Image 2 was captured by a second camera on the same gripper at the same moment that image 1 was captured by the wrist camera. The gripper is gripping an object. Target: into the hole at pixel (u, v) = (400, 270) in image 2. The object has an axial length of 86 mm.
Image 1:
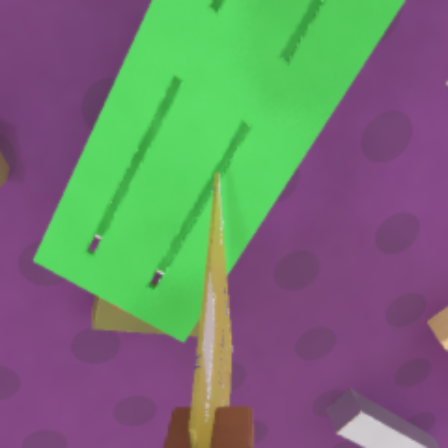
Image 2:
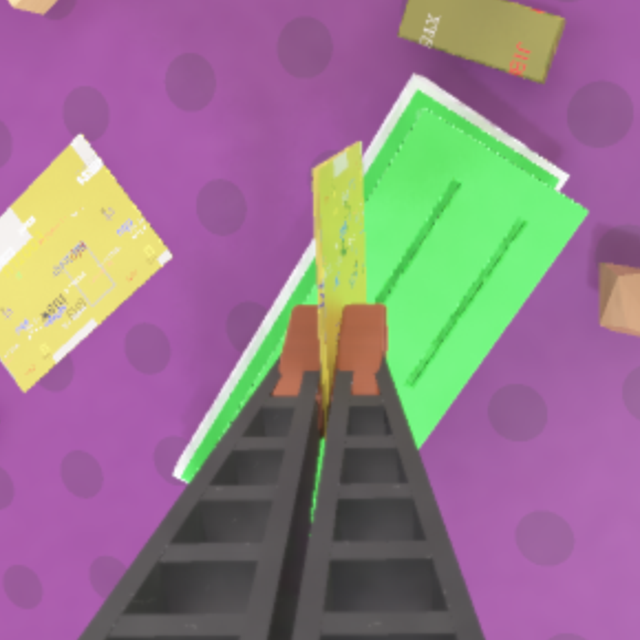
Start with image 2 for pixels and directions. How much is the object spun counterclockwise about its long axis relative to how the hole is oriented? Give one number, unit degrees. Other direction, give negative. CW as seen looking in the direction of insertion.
33
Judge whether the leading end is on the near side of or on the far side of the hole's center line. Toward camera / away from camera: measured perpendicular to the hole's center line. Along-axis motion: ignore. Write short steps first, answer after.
Image 2: leading end at (363, 255), hole at (400, 270)
Image 1: leading end at (224, 268), hole at (195, 212)
Let g be the gap along the axis, d the offset away from image 2's camera, and s the offset to the right in image 2
s ≈ -9.1 mm
In image 2 it looks -4.4 mm out along the axis: 0.34 g + 0.94 d + 0.06 s = -4.4
In image 1 it looks 10.5 mm out along the axis: 0.38 g - 0.85 d + 0.38 s = 10.5
Solving: g = 15.2 mm, d = -9.6 mm
Answer: Near side
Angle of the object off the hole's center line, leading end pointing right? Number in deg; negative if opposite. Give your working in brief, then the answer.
Leading end at (363, 255)
50 mm back along its center line: (345, 303)
If it were straight, that would be at (361, 341)
The difference has a component of 13.9 px left
At about 5.44 px/mm, that's 13.9 / 5.44 = 2.6 mm
Its rear end leans asin(2.6 / 50) = 3° that way, so its leading end points right
Answer: 3
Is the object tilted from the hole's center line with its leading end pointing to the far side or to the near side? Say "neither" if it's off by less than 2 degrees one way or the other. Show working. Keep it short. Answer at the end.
If it were straight, the object would be seen about 19° from end-on
It's seen about 11° from end-on
Its rear end leans 19 - 11 = 8° to the near side, so its leading end points to the far side
Answer: Far side
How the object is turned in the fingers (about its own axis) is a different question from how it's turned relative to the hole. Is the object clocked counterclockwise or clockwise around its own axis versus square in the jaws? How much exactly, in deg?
0 degrees
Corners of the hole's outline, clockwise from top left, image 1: (242, 123), (249, 127), (154, 289), (148, 286)
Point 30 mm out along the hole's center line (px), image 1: (178, 257)
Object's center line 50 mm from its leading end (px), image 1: (215, 397)
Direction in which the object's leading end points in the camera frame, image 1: [0.00, -0.69, 0.72]
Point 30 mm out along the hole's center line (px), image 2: (404, 314)
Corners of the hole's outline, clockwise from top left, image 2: (454, 180), (461, 184), (350, 353), (343, 349)
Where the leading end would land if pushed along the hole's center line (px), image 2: (364, 236)
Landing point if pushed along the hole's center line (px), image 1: (229, 245)
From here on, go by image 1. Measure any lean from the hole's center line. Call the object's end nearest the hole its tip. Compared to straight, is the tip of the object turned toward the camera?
Yes
